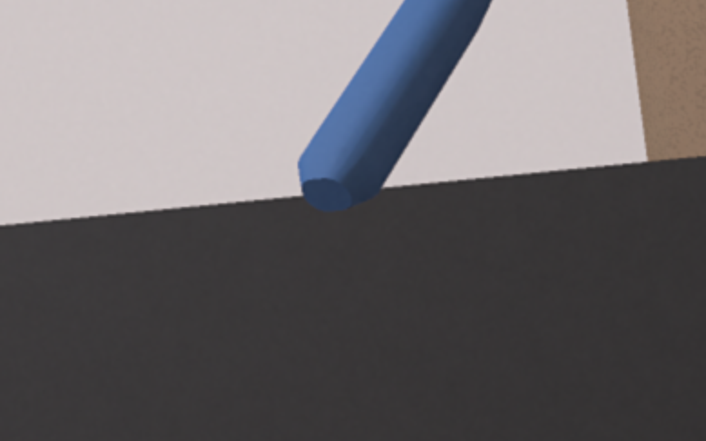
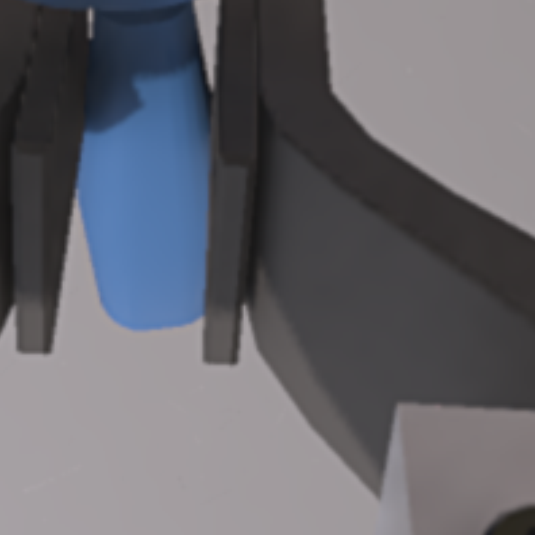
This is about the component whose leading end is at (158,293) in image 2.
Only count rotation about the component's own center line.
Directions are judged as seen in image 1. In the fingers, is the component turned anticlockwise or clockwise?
Clockwise
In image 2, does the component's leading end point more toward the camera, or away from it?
Away
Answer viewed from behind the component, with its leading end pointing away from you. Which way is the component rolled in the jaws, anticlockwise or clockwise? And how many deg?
Anticlockwise, 10°
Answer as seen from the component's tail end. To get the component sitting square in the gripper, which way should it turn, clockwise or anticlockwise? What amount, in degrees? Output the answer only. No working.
Clockwise, 10°
